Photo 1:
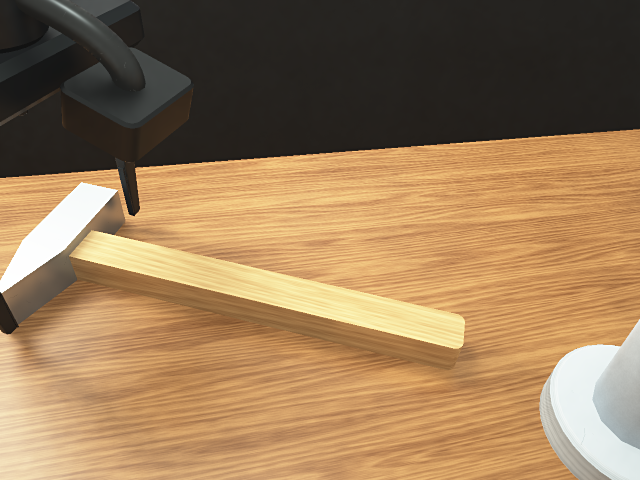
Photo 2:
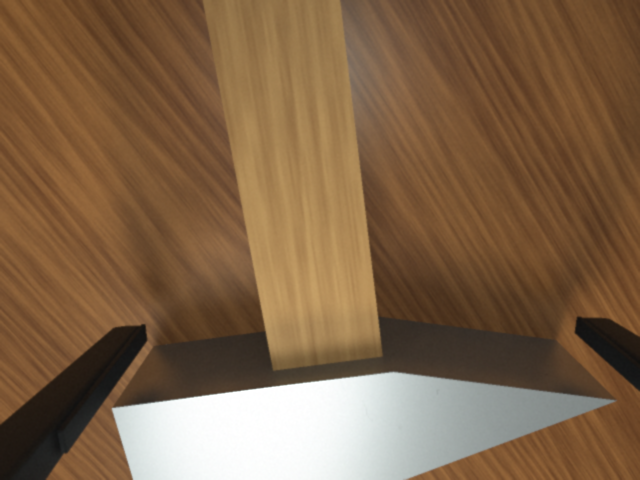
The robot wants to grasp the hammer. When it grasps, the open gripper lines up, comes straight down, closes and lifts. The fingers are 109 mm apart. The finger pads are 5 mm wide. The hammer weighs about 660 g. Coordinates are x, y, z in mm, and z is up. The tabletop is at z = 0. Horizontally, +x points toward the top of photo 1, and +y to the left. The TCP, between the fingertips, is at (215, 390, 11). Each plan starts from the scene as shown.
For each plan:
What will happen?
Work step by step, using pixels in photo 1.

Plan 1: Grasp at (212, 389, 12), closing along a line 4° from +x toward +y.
Open fingertips: (99, 213) and (55, 336)
Their height above the table: 12 mm
Way in: a finger hits the hammer at (97, 195).
Answer: A finger hits the hammer on the way in.

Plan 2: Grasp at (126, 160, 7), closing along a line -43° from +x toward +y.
Open fingertips: (392, 471) and (501, 343)
Their height above the table: 7 mm
Way in: clear.
Between the pads: nothing. They close 10 mm to the side of it.
Answer: The fingers miss it, and close on air.

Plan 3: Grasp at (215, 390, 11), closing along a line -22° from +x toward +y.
Open fingertips: (16, 325) and (131, 215)
Their height above the table: 11 mm
Way in: clear.
The fingers overlap it by 18 mm from their tips.
Width at the pads: 25 mm
Once gripped, the pads press on it about 5° from head-on.
Weight: about 660 g
Center of mass: (90, 248), 7 mm horizontally from the middle of where it's gripped
The pads can hold that.
Answer: It's held firmly, and lifts cleanly.

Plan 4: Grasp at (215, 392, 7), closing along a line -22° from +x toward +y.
Open fingertips: (15, 330) and (130, 220)
Their height above the table: 7 mm
Way in: clear.
The fingers overlap it by 22 mm from their tips.
Width at the pads: 43 mm
Once gripped, the pads press on it head-on.
Weight: about 660 g
Center of mass: (90, 248), 14 mm horizontally from the middle of where it's gripped
The pads can hold that.
Answer: It's held firmly, and lifts cleanly.

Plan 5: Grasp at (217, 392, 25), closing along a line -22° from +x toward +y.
Open fingertips: (6, 308) and (126, 199)
Their height above the table: 25 mm
Way in: clear.
The fingers overlap it by 4 mm from their tips.
They only catch its edge, so the first finger pushes it aside.
Answer: A finger catches its edge, and pushes it aside.
